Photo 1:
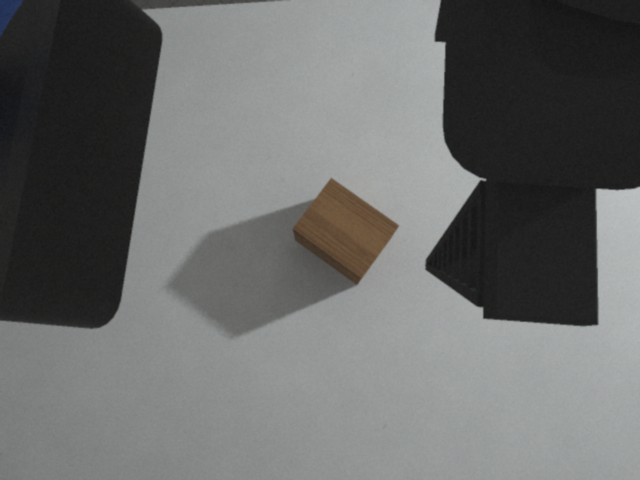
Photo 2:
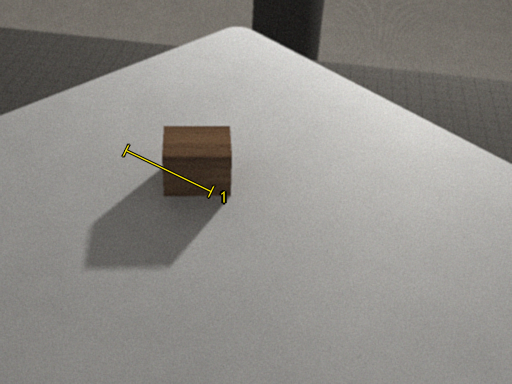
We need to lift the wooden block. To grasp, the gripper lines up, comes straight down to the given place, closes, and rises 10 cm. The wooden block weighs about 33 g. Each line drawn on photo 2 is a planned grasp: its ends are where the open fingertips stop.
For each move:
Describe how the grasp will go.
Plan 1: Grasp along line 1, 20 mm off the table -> It slips out as the fingers close.
